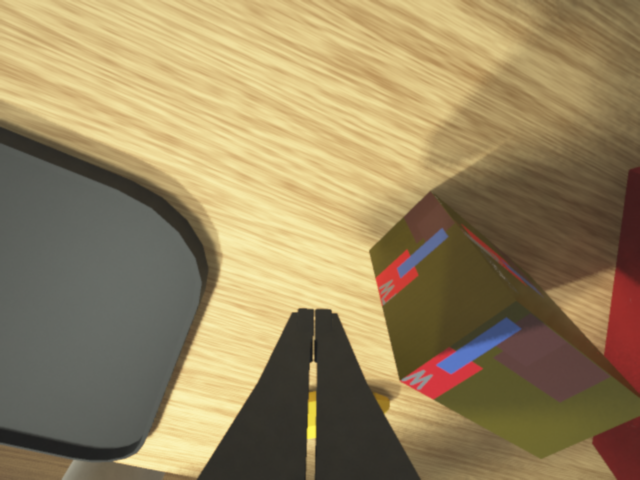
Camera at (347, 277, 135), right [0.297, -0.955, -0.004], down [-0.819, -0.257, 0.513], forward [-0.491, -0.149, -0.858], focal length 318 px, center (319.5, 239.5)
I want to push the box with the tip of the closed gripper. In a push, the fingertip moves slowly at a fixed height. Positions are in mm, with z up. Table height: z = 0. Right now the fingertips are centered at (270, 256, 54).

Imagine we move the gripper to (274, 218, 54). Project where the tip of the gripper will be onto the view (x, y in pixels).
(417, 333)

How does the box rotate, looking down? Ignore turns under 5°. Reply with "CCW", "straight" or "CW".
straight

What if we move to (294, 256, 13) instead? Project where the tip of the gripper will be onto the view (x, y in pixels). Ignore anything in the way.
(332, 208)

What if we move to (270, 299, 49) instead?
(193, 280)
